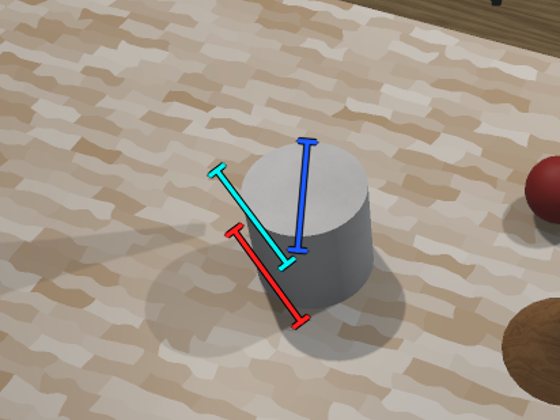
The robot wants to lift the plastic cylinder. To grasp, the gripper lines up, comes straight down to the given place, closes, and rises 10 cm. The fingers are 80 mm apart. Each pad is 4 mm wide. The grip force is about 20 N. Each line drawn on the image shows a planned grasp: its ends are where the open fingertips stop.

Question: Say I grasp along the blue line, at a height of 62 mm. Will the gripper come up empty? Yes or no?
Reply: No
